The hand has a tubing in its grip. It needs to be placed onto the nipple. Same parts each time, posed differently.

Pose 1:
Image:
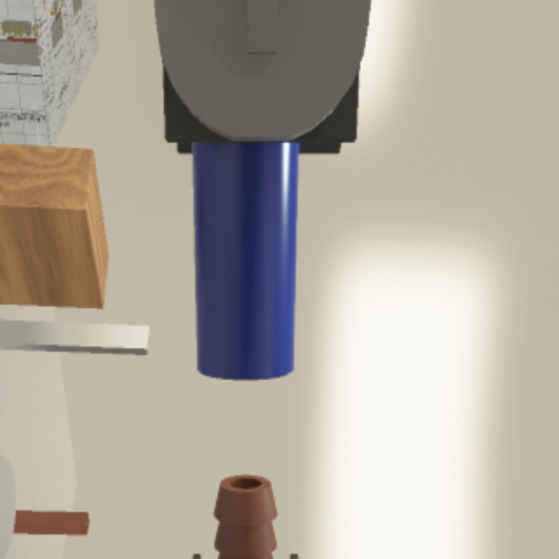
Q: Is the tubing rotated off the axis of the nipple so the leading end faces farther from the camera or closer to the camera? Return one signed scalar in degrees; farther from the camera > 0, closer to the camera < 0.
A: 0
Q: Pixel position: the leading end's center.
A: (245, 370)
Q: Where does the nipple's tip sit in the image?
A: (245, 483)
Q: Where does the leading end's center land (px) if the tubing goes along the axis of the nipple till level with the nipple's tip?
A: (245, 483)

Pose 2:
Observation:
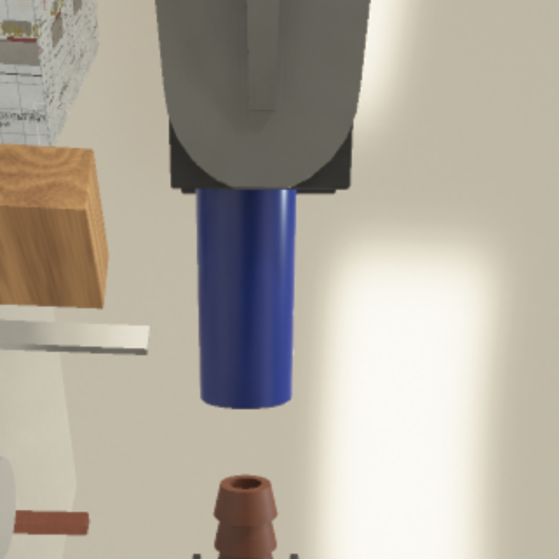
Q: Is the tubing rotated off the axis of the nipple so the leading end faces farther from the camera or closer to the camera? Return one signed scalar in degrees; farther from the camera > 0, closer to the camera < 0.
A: 0
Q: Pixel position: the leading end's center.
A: (246, 398)
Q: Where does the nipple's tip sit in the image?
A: (245, 483)
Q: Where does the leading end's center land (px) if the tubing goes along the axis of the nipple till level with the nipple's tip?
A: (246, 473)

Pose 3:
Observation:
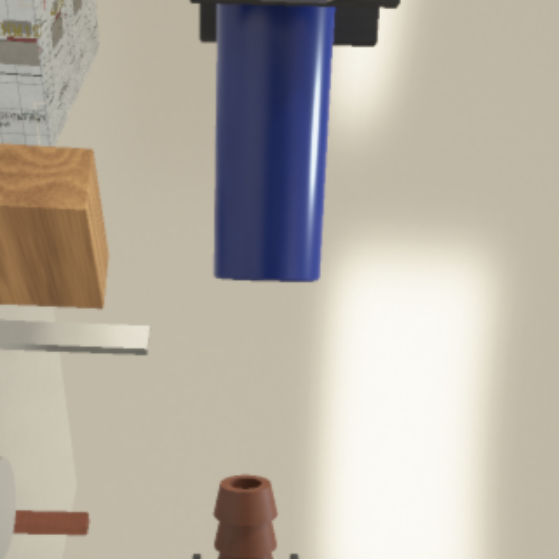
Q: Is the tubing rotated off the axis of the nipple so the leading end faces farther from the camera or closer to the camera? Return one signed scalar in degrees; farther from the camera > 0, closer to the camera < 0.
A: -2
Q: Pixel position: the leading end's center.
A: (266, 279)
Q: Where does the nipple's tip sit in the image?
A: (245, 483)
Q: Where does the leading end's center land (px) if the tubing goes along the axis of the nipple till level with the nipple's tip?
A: (264, 495)

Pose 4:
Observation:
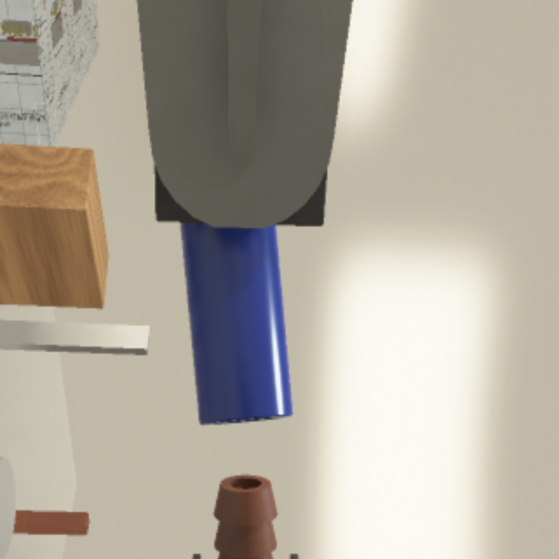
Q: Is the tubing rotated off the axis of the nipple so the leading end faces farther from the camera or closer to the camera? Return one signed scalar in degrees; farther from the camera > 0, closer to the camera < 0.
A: -17
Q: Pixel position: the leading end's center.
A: (246, 421)
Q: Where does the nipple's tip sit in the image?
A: (245, 483)
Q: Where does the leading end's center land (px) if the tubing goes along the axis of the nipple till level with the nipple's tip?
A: (246, 483)
